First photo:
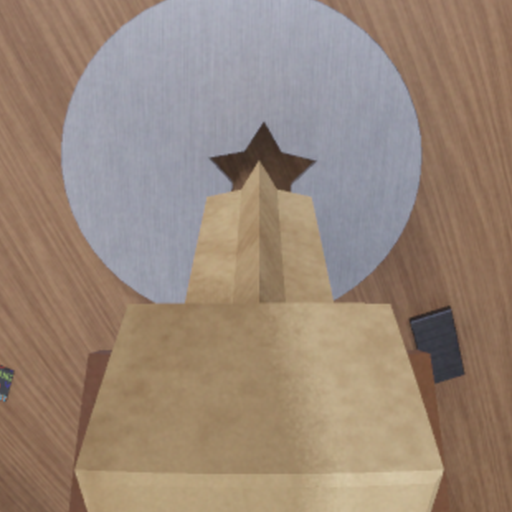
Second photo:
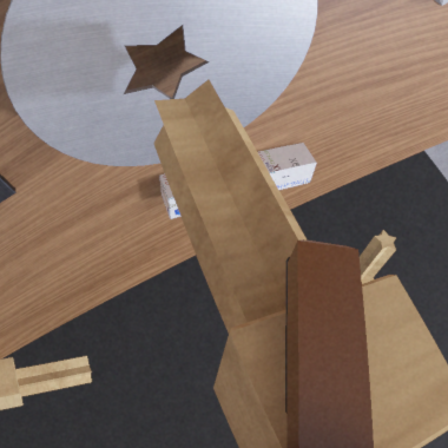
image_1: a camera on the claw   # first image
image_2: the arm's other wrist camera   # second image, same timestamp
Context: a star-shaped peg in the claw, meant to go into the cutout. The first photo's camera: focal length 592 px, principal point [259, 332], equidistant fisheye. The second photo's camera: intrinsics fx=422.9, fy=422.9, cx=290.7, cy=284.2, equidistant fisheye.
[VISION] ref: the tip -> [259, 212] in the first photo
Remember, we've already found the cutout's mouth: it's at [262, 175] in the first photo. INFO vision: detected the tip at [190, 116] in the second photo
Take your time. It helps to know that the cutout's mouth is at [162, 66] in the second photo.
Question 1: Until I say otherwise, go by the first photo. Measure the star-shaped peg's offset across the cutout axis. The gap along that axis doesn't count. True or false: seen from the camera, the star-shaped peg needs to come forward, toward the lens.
False

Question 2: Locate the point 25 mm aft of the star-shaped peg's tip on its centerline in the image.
[259, 250]

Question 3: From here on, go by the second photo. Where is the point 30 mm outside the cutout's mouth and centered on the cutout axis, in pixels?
[183, 110]

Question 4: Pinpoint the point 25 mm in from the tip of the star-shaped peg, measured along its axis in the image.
[214, 167]

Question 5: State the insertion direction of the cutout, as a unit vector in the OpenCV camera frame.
[-0.42, -0.83, 0.36]

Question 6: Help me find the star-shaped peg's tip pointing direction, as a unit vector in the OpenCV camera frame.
[-0.42, -0.83, 0.36]

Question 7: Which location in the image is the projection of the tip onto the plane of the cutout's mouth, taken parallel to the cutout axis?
[165, 63]

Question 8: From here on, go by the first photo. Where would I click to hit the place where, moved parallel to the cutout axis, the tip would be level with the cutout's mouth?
[259, 172]

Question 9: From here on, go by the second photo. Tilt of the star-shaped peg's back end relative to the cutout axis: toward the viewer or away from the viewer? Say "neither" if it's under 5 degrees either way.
neither
